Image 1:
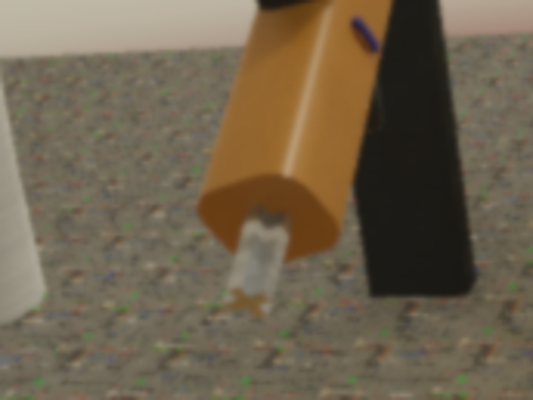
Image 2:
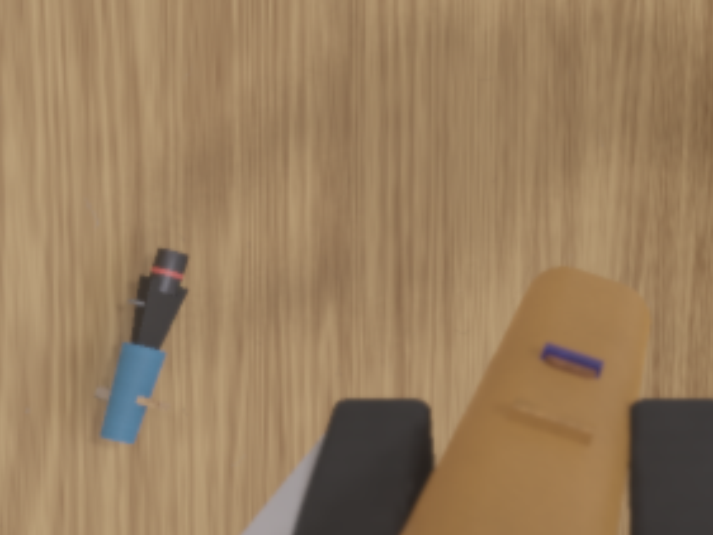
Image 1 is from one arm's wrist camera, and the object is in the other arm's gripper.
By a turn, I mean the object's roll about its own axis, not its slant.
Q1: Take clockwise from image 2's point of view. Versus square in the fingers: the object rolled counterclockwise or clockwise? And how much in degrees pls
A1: 18 deg clockwise
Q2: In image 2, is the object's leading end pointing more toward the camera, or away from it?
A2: away
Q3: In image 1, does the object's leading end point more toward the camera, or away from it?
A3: toward
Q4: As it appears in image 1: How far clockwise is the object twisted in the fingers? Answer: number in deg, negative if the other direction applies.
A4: -18
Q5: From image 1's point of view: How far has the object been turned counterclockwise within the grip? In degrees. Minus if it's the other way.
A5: 18
